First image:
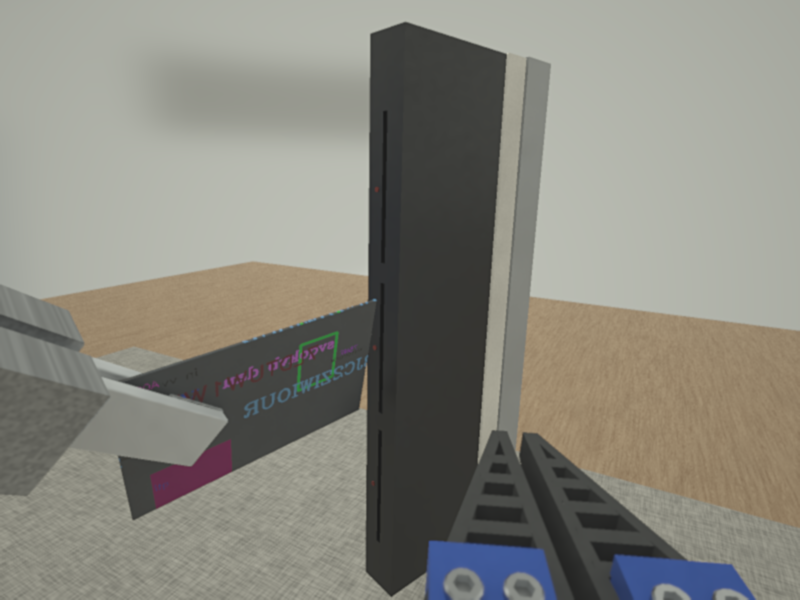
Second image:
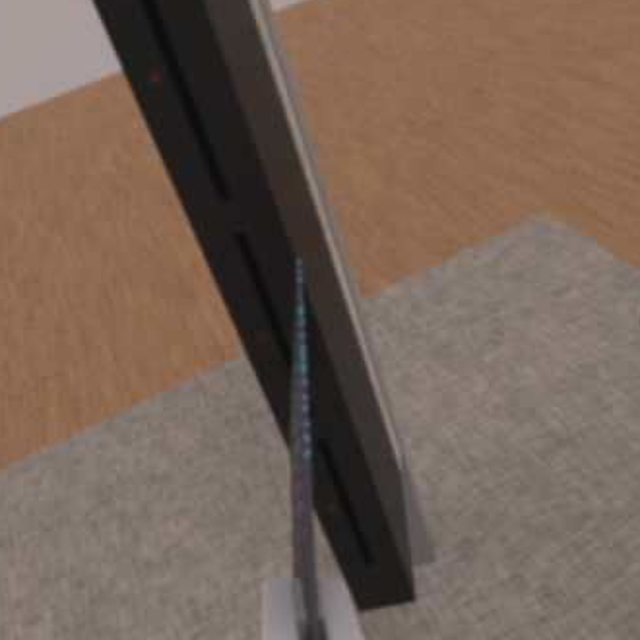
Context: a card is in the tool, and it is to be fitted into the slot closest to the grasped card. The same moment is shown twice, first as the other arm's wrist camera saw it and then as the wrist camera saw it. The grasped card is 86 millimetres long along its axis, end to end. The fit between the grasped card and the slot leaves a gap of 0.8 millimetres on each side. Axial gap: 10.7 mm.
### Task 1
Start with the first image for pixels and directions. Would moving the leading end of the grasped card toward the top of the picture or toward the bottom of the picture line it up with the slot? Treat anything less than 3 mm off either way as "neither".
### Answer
neither
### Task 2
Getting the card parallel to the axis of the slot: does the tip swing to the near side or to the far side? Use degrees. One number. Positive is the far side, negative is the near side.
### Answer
2
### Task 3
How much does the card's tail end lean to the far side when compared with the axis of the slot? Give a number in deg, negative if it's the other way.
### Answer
2
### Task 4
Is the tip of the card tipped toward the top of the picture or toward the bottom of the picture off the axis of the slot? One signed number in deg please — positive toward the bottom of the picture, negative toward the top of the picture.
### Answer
-6
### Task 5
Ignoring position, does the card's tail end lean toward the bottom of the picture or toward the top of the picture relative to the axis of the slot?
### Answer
Down
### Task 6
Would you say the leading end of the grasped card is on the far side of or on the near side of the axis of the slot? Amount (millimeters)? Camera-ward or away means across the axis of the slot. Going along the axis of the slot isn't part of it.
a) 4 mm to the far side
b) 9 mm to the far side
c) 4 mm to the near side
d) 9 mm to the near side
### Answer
c
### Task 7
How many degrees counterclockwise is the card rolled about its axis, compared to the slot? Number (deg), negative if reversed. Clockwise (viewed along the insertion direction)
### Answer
-19
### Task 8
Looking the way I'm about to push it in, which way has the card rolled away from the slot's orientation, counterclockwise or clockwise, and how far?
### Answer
Clockwise, 19°.
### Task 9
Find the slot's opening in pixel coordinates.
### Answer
(381, 350)
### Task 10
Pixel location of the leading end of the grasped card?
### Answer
(366, 358)
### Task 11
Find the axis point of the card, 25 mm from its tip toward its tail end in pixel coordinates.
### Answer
(311, 381)
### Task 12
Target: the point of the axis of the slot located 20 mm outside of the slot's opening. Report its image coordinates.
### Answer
(340, 361)
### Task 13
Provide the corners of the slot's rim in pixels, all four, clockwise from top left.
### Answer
(380, 282), (384, 283), (382, 414), (378, 412)
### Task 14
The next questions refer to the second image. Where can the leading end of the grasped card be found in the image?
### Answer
(294, 355)
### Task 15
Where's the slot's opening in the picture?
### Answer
(278, 332)
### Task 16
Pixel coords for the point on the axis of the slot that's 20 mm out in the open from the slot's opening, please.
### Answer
(275, 388)
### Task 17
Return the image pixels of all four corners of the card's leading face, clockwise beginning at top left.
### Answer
(296, 264), (300, 264), (293, 430), (289, 430)
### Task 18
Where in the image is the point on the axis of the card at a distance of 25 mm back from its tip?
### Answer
(297, 443)
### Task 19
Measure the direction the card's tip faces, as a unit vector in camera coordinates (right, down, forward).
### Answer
[-0.07, -0.67, 0.74]
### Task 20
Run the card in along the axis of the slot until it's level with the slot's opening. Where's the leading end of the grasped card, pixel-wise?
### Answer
(295, 327)
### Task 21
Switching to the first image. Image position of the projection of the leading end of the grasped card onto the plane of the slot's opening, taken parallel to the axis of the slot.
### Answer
(388, 352)
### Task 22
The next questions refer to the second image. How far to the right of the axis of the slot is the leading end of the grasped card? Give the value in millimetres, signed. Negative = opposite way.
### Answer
4
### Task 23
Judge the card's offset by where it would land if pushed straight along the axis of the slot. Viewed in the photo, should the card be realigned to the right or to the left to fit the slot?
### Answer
Left
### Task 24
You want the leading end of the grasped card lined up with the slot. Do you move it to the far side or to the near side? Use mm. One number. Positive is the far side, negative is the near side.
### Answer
2
